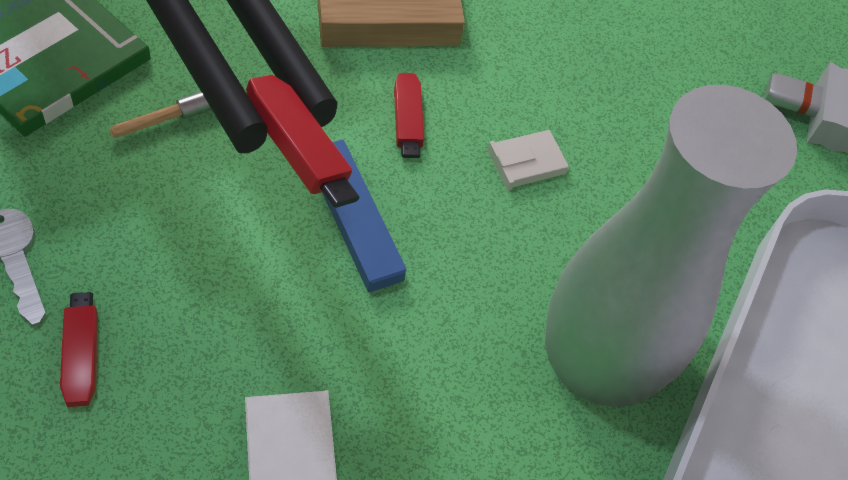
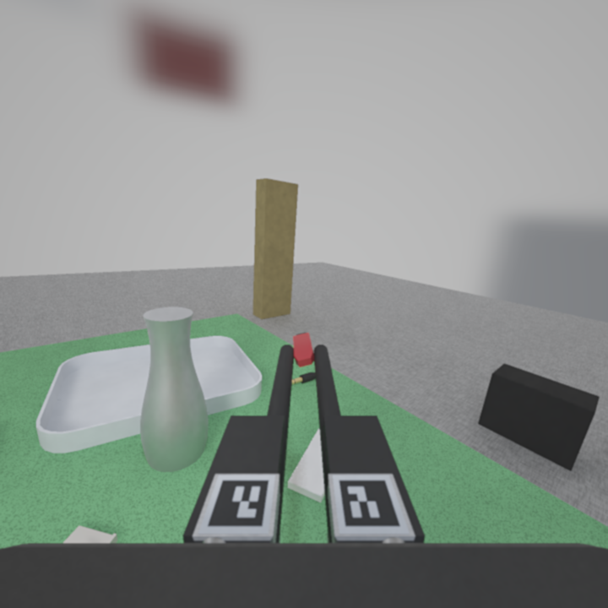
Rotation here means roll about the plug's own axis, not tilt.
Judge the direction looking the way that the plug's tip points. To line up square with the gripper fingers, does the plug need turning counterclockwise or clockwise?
clockwise
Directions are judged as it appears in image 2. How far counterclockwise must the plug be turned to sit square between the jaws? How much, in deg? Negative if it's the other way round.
-13.7
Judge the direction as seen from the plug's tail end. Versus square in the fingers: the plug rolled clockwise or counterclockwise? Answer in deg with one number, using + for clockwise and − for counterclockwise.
-13.7
